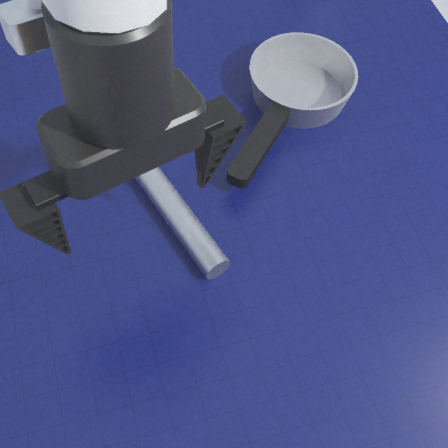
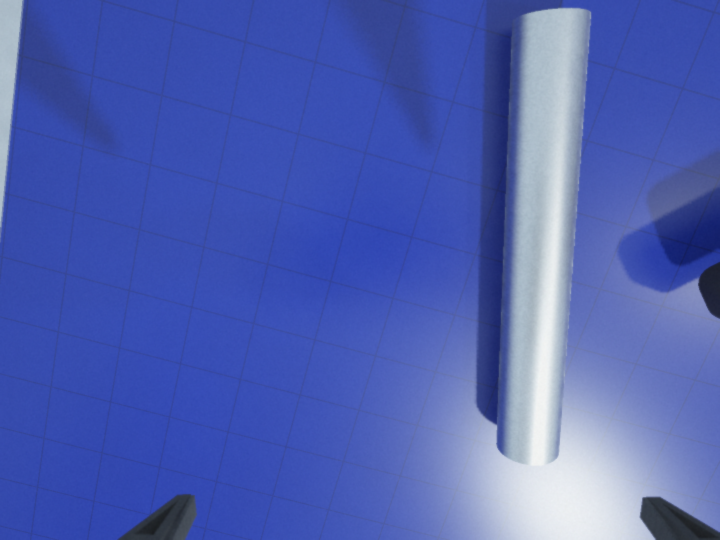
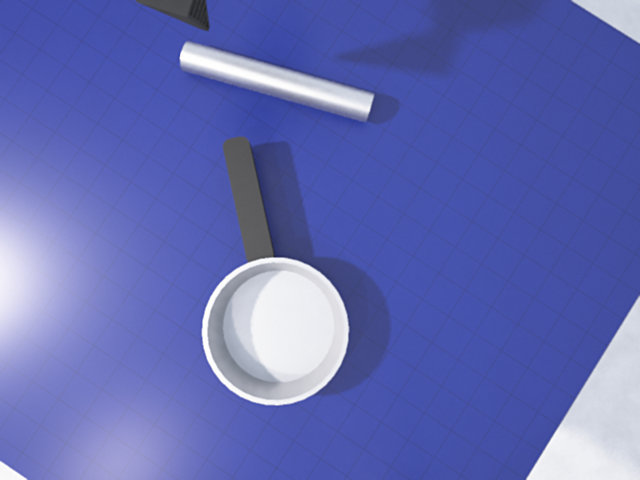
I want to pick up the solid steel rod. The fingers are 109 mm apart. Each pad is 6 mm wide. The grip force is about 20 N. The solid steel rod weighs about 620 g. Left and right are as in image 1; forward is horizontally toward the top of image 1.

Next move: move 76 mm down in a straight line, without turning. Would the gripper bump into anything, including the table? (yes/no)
yes
